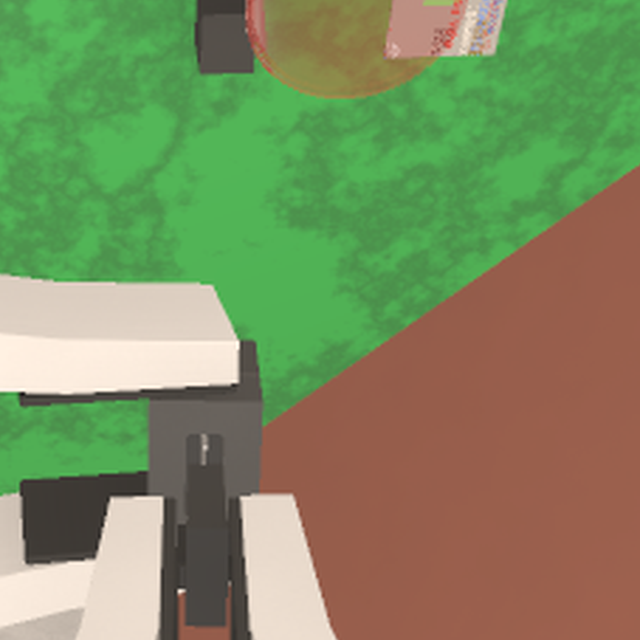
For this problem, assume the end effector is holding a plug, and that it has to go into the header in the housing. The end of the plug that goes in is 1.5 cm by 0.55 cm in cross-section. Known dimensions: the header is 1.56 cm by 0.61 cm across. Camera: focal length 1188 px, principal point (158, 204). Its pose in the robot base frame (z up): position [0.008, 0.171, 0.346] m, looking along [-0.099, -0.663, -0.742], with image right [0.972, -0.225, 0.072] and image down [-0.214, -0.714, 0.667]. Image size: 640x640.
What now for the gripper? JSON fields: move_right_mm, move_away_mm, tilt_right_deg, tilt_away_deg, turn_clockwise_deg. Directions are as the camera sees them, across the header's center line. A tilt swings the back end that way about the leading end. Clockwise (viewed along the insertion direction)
{"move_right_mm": 0.0, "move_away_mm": 0.1, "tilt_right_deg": 0, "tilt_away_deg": 0, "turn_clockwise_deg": 0}
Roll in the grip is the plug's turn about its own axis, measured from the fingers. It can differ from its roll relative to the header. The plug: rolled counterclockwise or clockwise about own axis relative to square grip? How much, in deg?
2° clockwise
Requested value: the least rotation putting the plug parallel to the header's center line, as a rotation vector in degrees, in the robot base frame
[0, 0, 0]
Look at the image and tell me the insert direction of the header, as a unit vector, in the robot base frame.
[0.00, -0.39, -0.92]
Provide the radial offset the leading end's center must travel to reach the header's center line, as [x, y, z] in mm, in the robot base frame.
[0.0, -0.1, 0.1]
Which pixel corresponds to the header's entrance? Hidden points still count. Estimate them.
(204, 476)
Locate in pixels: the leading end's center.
(204, 504)
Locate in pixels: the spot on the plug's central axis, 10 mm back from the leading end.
(206, 542)
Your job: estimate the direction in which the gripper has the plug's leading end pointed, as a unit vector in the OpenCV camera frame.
[0.02, -0.33, 0.94]
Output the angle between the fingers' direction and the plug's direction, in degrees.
0
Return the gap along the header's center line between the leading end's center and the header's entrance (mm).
8.1
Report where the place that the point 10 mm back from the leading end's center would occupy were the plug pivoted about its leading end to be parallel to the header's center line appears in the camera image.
(205, 542)
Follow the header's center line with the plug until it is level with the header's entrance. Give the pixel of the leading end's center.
(204, 475)
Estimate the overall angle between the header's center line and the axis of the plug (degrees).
0
